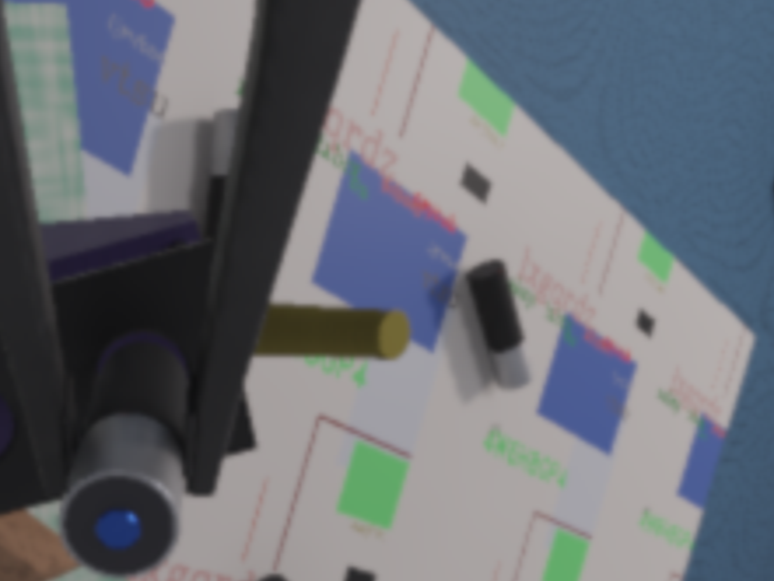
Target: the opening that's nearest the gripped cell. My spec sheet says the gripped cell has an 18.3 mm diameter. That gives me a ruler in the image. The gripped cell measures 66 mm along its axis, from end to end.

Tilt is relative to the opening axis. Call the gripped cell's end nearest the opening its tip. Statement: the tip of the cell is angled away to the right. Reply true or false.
true
